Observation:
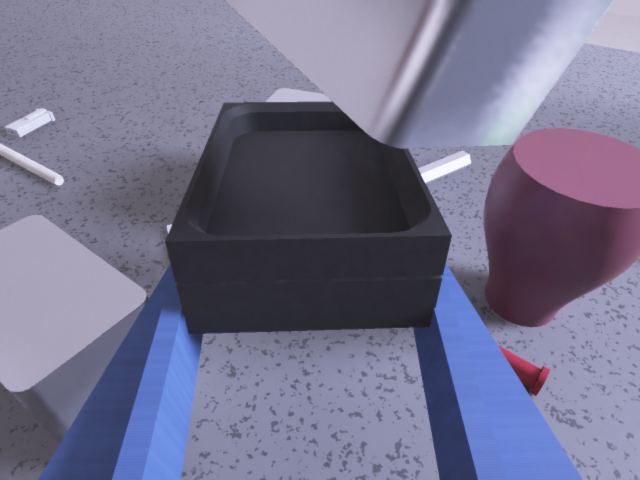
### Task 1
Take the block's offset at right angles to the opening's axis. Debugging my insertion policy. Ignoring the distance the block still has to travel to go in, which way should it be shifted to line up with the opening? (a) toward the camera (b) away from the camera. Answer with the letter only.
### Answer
b
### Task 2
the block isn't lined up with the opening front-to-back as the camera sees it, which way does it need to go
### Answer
back, away from the camera
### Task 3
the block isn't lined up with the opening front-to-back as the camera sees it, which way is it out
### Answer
forward, toward the camera
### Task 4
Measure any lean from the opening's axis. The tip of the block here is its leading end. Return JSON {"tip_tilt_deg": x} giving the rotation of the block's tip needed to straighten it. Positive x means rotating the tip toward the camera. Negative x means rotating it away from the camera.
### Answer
{"tip_tilt_deg": 3.9}
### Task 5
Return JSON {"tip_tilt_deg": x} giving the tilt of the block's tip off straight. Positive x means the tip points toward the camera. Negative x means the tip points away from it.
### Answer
{"tip_tilt_deg": -3.9}
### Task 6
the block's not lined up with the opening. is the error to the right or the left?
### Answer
to the right
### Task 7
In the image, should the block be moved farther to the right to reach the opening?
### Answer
No
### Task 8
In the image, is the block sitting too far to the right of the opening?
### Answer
Yes
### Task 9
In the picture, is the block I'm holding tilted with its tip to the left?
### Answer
Yes
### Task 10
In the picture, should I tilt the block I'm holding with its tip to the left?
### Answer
No
